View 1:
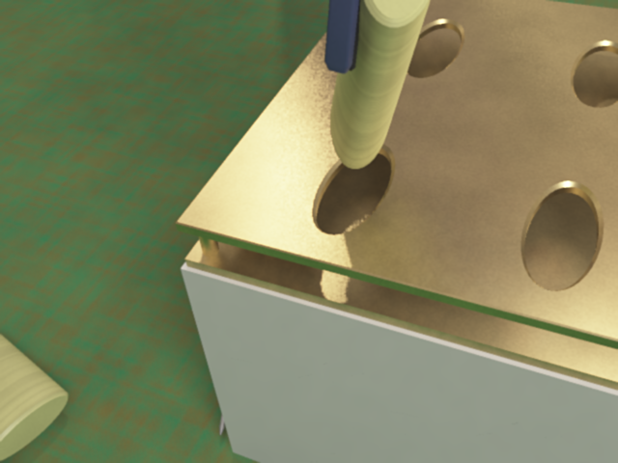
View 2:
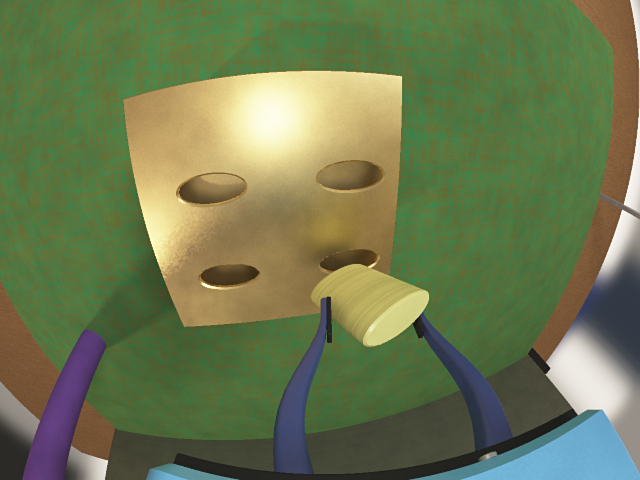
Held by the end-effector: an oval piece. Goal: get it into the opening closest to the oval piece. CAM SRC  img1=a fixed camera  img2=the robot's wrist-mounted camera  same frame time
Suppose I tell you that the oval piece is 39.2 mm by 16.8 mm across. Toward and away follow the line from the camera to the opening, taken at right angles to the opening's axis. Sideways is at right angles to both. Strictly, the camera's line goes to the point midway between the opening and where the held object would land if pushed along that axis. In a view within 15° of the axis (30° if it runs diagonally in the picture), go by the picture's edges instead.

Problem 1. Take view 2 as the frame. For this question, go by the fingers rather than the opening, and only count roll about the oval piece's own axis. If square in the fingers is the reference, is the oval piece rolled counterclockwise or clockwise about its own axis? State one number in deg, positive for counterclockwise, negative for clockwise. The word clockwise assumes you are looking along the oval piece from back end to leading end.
22
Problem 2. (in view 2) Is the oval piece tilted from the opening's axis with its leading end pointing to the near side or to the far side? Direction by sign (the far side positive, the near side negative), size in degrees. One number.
9
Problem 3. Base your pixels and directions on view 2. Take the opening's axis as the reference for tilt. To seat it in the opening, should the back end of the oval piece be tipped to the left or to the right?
left
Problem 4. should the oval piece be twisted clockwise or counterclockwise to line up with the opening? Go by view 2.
clockwise
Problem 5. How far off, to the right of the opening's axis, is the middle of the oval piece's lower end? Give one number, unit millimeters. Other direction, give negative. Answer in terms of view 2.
-12.4
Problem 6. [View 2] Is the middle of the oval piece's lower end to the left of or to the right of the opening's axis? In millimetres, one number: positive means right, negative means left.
-12.4
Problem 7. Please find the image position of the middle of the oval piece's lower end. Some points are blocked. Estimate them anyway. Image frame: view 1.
[360, 111]
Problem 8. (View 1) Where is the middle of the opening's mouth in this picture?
[354, 185]
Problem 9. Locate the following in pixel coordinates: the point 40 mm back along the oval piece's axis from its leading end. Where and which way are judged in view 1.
[386, 9]
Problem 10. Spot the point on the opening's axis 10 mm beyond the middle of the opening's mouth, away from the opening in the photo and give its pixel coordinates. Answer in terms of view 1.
[354, 157]
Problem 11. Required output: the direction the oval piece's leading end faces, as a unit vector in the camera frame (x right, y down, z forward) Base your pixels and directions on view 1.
[-0.08, 0.43, 0.90]
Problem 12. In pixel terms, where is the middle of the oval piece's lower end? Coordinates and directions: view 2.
[338, 282]
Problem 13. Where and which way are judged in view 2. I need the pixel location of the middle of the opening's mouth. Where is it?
[350, 262]
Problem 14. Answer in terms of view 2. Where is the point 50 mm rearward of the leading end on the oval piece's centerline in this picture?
[391, 313]
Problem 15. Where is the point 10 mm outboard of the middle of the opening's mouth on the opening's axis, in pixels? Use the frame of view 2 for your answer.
[354, 270]
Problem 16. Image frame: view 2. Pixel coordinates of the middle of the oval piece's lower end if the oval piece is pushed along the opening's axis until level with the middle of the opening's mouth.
[331, 268]
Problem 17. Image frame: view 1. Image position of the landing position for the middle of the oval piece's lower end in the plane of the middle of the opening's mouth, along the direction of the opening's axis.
[361, 157]
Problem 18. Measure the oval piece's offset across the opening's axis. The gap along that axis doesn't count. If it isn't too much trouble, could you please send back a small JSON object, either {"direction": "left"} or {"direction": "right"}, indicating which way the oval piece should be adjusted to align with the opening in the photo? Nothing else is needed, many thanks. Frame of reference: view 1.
{"direction": "left"}
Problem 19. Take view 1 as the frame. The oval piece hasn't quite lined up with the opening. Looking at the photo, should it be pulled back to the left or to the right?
It should be pulled back to the left.
